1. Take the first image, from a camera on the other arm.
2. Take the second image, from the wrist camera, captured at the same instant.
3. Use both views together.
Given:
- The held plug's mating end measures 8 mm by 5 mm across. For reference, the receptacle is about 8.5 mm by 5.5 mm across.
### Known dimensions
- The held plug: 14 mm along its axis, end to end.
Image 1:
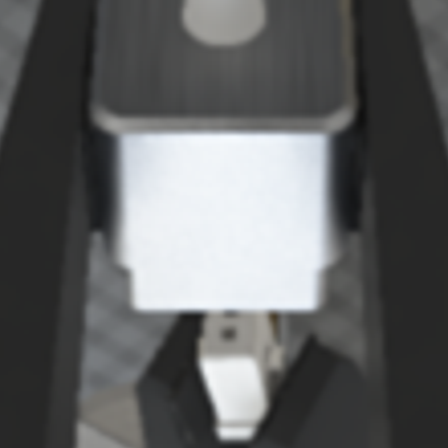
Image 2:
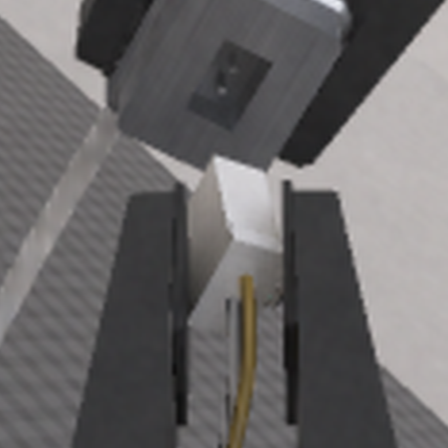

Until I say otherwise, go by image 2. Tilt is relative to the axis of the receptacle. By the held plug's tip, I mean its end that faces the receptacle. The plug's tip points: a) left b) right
a
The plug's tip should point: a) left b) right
b
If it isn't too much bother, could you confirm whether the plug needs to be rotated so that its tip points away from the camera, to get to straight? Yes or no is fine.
Yes
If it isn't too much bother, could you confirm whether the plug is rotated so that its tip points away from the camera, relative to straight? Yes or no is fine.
No
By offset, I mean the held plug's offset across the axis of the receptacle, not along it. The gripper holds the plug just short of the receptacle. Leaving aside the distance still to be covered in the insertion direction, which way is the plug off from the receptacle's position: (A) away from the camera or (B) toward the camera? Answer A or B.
A
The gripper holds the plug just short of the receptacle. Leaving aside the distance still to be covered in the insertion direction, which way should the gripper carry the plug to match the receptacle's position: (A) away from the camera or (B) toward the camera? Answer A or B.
B
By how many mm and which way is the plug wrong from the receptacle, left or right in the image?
1.6 mm left
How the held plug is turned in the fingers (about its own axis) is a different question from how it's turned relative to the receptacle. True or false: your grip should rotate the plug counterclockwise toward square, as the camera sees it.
True
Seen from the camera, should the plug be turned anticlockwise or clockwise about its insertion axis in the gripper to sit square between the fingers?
Anticlockwise
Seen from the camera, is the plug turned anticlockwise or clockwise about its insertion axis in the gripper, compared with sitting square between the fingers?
Clockwise
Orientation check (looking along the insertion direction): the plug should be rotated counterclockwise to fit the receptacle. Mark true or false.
False
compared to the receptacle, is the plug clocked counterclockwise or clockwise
counterclockwise
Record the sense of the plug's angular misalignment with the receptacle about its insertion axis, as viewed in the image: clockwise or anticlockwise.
anticlockwise
